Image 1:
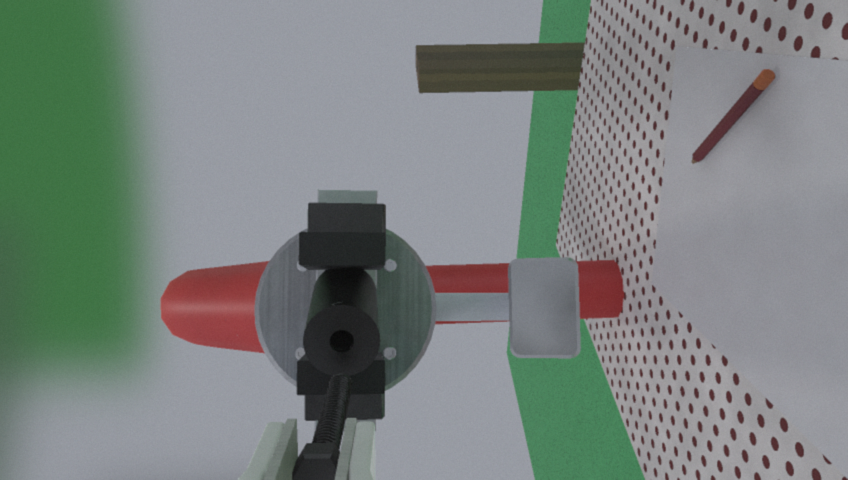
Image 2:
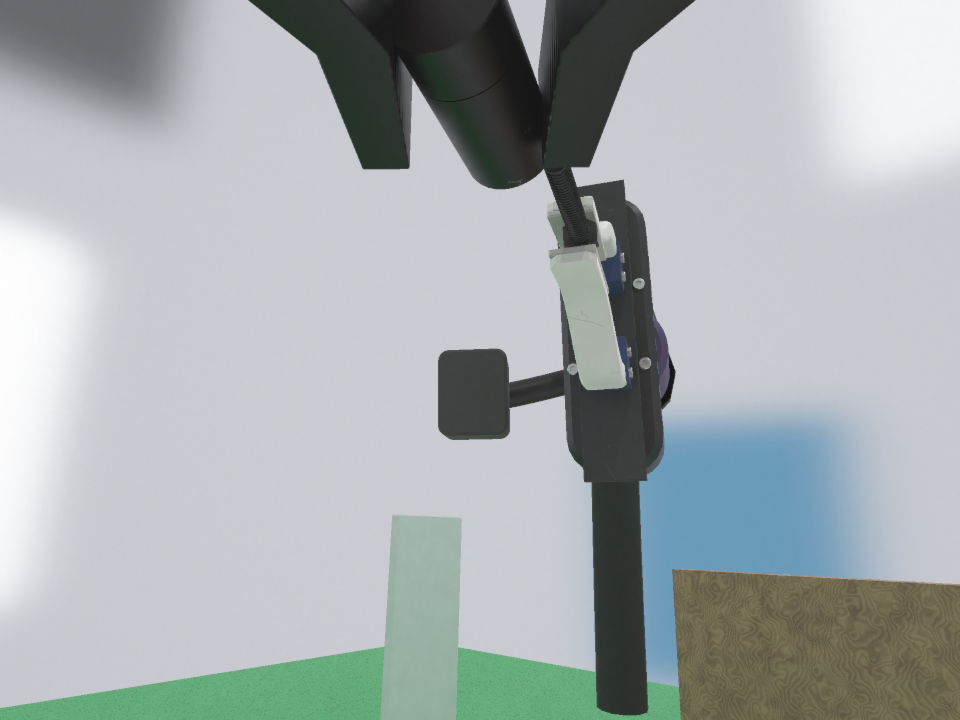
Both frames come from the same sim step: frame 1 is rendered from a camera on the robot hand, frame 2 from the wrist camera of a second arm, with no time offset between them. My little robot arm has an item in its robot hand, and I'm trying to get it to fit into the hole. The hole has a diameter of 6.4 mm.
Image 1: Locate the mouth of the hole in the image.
(341, 341)

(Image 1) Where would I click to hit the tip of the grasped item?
(340, 383)

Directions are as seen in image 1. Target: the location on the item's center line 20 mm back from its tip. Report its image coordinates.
(331, 421)

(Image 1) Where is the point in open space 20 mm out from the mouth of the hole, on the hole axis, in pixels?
(339, 375)

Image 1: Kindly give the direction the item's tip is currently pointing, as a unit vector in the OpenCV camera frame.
[-0.02, -0.20, 0.98]

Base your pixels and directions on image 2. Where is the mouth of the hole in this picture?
(510, 148)

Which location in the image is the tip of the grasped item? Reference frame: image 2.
(555, 161)

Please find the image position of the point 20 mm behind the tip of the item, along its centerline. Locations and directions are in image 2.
(569, 203)

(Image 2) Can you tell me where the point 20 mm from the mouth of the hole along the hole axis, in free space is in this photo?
(533, 198)

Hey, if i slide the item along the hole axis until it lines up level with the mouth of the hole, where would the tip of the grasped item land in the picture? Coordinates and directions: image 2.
(547, 139)

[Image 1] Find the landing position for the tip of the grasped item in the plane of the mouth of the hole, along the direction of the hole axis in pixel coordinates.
(341, 370)

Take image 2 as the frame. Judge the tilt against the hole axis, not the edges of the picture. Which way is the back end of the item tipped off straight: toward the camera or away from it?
The back end is tipped away from the camera.

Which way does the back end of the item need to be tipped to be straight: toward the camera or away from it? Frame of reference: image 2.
The back end needs to be tipped toward the camera.

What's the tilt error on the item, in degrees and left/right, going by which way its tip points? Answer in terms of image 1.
4° right

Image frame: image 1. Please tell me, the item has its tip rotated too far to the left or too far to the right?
Too far to the right.
